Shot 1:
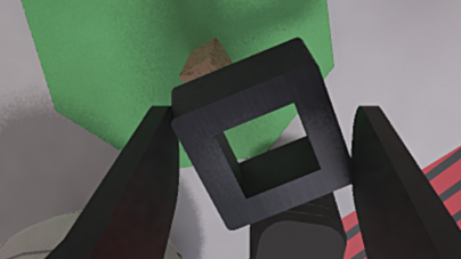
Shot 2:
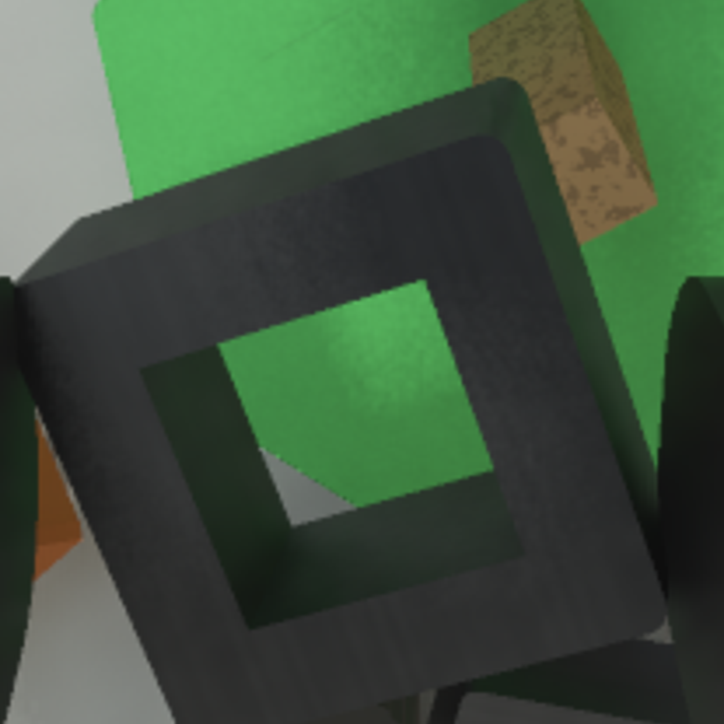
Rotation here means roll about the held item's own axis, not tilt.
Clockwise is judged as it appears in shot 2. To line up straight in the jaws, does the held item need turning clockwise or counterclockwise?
Clockwise
